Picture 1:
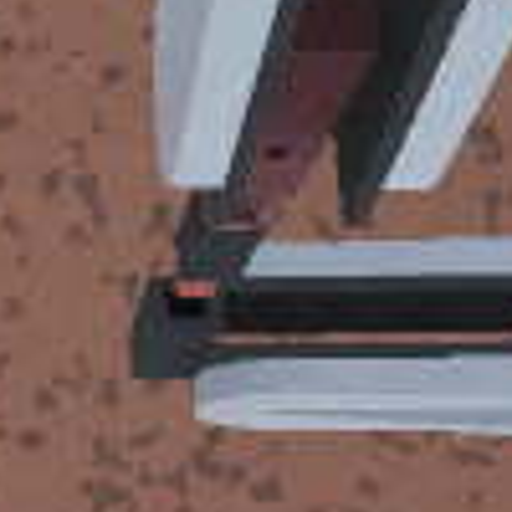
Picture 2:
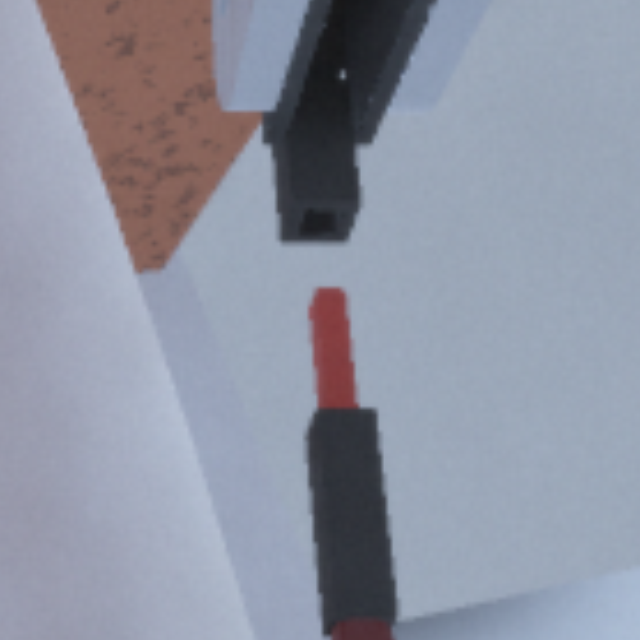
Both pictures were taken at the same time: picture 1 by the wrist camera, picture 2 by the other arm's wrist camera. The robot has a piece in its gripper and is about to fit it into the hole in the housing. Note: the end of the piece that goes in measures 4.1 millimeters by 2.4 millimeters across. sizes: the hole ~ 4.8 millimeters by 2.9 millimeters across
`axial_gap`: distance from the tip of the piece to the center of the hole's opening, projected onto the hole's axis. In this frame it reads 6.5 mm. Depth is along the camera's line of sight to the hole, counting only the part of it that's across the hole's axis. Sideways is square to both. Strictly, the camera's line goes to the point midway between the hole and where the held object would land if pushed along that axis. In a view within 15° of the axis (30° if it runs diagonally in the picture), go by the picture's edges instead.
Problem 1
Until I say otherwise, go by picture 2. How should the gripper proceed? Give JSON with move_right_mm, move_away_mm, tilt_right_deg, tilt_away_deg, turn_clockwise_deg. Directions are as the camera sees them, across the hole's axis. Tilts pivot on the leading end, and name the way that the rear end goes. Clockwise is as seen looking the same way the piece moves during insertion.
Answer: {"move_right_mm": 0.0, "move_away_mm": 0.0, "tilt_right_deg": 0, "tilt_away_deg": 0, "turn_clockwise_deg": 0}
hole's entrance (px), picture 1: [186, 303]
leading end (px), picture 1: [194, 286]
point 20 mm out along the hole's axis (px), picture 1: [211, 248]
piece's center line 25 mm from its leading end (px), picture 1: [227, 212]
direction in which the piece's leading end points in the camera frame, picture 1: [0.04, 0.37, 0.93]
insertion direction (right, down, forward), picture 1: [0.04, 0.37, 0.93]
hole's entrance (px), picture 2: [320, 223]
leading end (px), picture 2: [327, 297]
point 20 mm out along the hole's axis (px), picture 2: [343, 462]
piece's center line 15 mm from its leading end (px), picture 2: [345, 481]
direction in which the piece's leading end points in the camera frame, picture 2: [0.02, -0.85, 0.53]
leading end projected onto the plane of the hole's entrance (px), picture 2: [320, 223]
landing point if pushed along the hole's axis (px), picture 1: [186, 303]
